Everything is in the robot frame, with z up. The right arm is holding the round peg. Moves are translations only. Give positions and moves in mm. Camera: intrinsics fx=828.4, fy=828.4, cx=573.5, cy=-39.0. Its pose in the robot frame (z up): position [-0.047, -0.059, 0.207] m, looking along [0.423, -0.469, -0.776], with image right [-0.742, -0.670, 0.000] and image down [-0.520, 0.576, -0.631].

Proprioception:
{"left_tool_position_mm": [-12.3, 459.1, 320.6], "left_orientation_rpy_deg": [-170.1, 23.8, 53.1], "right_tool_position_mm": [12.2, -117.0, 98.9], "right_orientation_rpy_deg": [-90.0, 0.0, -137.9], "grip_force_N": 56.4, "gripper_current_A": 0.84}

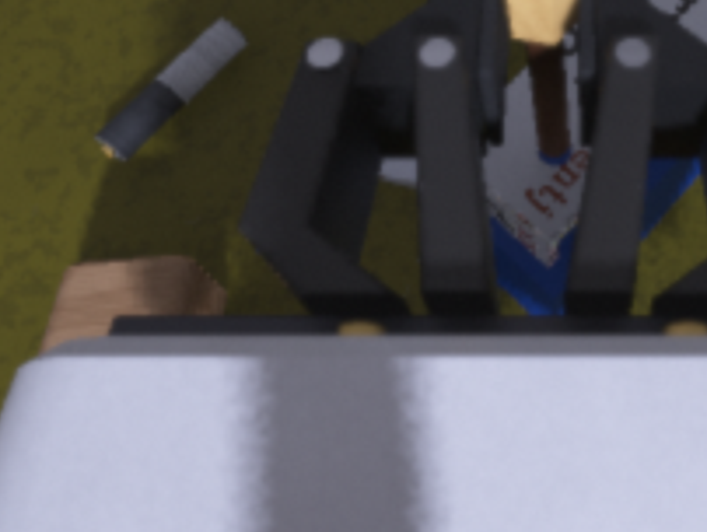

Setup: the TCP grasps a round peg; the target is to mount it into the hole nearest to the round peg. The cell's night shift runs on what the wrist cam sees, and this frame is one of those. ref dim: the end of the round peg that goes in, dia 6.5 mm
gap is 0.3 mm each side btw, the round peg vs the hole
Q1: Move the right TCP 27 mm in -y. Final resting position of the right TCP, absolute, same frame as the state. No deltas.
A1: [12.2, -144.0, 98.9]
